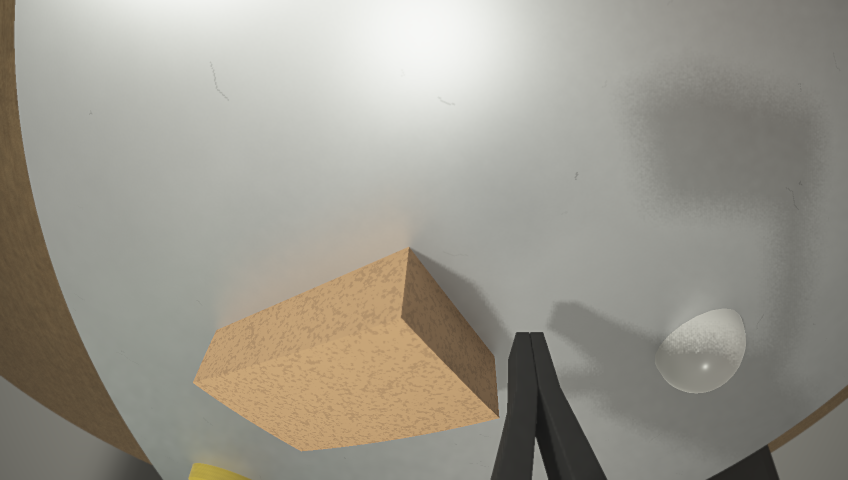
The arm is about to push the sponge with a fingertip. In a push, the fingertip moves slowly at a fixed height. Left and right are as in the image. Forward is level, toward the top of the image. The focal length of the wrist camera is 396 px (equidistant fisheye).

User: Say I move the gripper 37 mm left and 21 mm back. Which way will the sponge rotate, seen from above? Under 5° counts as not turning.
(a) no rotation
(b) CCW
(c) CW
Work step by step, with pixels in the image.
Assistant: The push goes from (525, 346) to (408, 380).
In the image, it goes mostly left.
The center of mass is at (340, 376). Projected to the push's height, it's at (336, 397).
The push's line passes through the center of mass.
Pushing left, through the center of mass, slides it with almost no turn.
Answer: a
